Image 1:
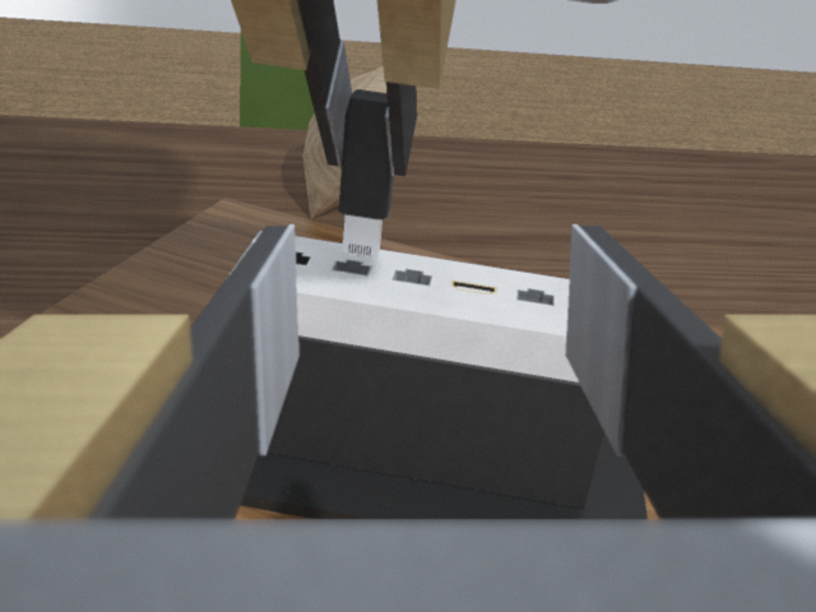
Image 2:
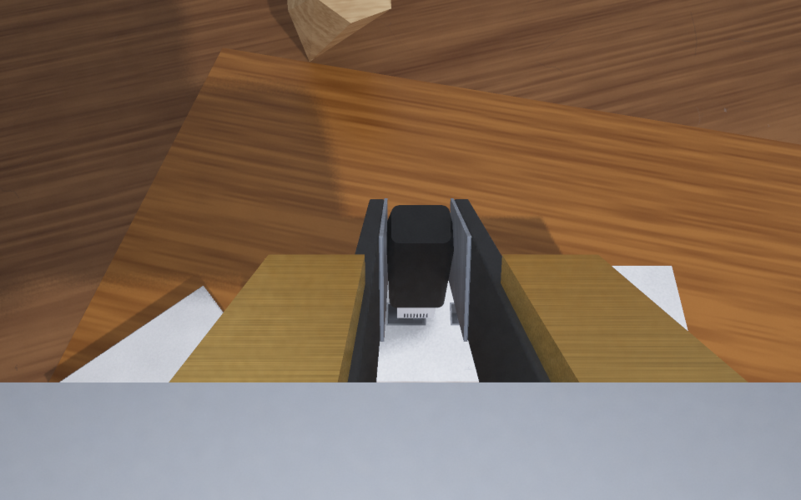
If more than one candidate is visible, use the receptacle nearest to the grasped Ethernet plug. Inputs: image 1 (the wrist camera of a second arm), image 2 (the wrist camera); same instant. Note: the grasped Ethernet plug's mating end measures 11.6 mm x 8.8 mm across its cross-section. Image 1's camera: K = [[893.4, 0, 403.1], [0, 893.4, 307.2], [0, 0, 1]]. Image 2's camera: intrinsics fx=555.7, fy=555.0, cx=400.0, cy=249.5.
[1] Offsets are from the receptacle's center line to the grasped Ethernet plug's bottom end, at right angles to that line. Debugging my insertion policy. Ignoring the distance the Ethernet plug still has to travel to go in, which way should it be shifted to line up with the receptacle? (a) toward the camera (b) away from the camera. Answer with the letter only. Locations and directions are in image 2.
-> b

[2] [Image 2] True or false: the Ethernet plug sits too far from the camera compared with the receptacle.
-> False

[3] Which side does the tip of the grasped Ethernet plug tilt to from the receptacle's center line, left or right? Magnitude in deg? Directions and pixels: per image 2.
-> 0°
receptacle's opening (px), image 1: [351, 268]
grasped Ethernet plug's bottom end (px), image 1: [361, 251]
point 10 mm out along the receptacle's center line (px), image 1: [353, 242]
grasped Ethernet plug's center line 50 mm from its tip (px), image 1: [373, 107]
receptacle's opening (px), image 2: [406, 313]
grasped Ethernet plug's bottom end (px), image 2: [415, 308]
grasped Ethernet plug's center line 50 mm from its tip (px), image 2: [420, 231]
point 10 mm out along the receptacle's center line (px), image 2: [406, 302]
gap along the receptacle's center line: 7 mm
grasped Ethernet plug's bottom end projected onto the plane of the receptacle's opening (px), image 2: [414, 316]
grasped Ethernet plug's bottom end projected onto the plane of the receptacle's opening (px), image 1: [359, 270]

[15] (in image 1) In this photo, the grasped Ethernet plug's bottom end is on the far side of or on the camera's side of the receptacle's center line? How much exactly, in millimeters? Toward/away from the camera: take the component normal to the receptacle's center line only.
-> camera's side, 1 mm

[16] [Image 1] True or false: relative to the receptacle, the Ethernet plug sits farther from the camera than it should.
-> False
